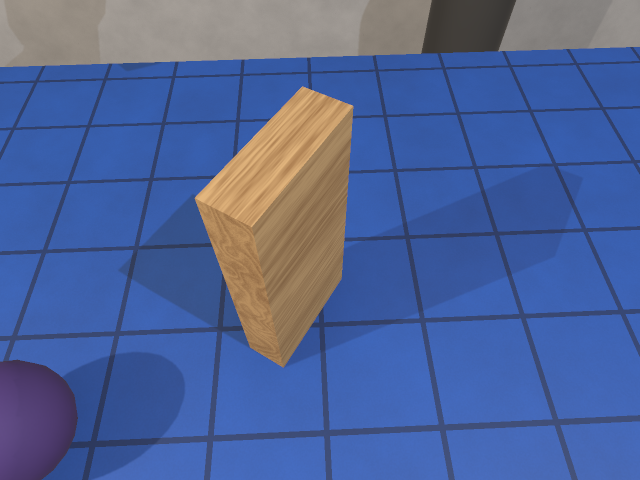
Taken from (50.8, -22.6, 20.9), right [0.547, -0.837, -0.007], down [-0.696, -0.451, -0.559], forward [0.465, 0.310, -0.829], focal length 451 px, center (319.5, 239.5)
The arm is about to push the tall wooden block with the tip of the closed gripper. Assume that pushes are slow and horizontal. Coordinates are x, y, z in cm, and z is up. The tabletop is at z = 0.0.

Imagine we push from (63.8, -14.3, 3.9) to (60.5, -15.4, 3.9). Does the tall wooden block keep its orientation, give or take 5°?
Yes
